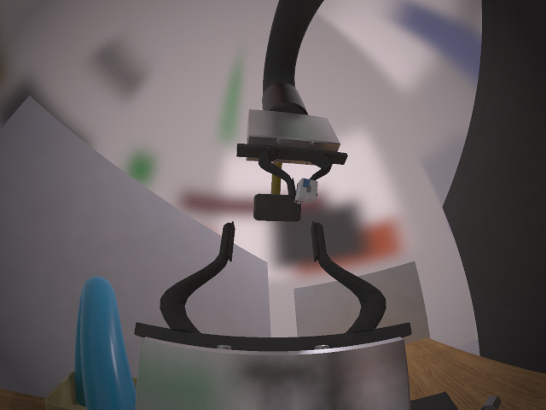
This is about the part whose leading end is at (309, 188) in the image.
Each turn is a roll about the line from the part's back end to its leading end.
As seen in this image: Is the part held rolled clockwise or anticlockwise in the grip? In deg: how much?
Clockwise, 8.5°

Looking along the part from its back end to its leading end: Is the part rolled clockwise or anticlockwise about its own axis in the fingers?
Anticlockwise
